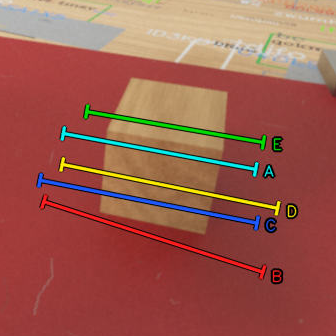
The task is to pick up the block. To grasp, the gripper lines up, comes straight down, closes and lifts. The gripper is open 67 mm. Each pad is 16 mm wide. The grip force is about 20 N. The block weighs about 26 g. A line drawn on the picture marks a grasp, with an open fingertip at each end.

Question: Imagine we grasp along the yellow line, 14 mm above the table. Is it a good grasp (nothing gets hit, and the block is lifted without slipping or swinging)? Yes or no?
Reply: Yes
